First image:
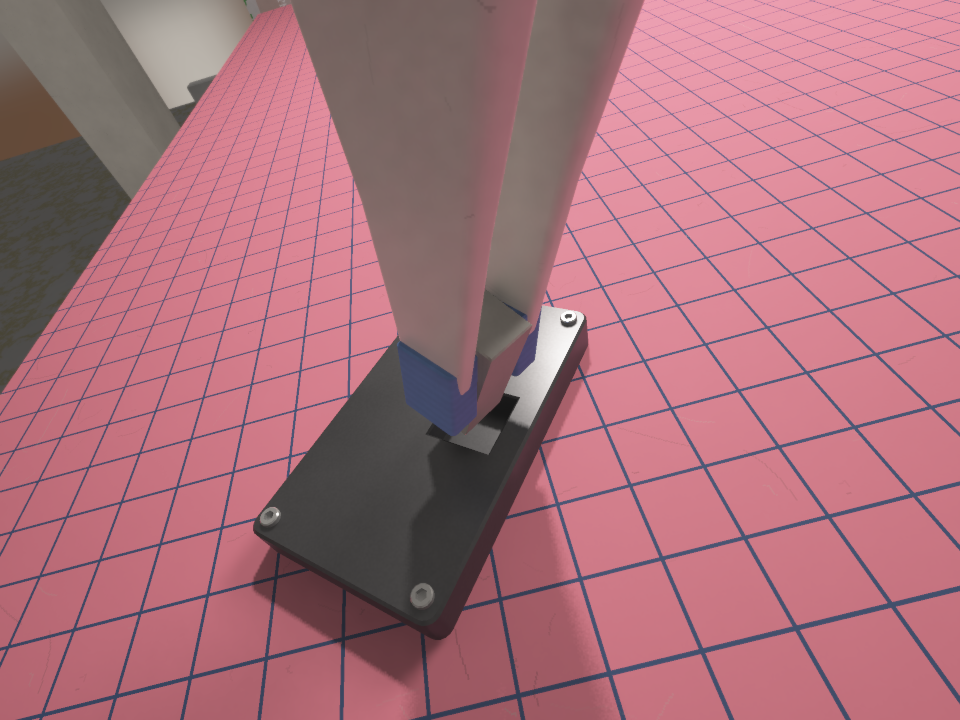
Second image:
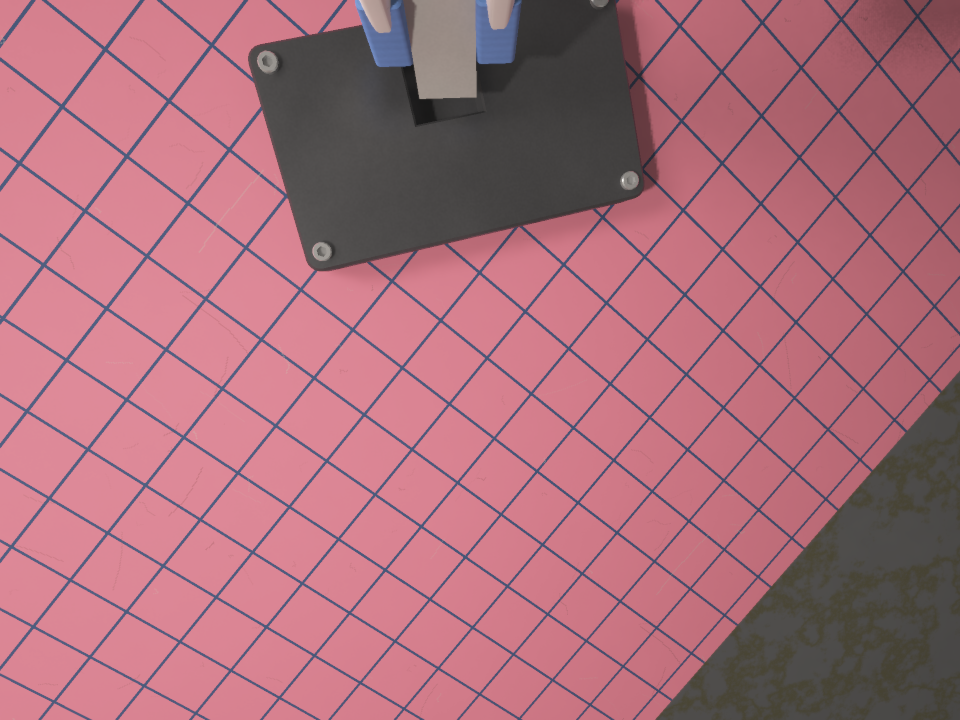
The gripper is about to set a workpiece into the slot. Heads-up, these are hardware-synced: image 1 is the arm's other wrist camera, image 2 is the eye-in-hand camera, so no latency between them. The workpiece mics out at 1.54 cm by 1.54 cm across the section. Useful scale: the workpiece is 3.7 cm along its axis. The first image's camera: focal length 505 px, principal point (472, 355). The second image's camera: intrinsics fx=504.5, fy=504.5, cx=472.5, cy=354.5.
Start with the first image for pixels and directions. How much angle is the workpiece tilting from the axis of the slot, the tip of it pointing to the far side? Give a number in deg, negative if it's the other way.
15
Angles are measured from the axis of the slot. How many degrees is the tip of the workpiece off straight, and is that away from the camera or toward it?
15°, away from the camera
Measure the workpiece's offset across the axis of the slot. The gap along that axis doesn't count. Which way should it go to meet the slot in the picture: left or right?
Right
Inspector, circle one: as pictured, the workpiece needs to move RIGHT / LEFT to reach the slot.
Right
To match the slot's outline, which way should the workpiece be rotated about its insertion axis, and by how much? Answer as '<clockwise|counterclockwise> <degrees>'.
counterclockwise 13
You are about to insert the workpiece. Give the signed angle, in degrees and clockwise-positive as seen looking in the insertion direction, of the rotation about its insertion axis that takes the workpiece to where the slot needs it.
-13°
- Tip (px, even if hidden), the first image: (462, 401)
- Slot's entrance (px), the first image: (473, 415)
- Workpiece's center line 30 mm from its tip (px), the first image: (481, 340)
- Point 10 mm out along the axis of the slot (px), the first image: (465, 395)
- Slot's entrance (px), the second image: (442, 80)
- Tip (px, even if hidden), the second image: (447, 75)
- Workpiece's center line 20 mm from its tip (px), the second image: (442, 10)
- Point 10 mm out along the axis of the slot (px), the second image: (445, 66)
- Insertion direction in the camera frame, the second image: [-0.13, -0.16, 0.98]
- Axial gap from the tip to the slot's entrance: 7.3 mm
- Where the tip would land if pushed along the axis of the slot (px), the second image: (445, 84)
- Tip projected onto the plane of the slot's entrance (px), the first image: (468, 416)
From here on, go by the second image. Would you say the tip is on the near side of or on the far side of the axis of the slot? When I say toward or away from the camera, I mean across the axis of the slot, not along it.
Near side
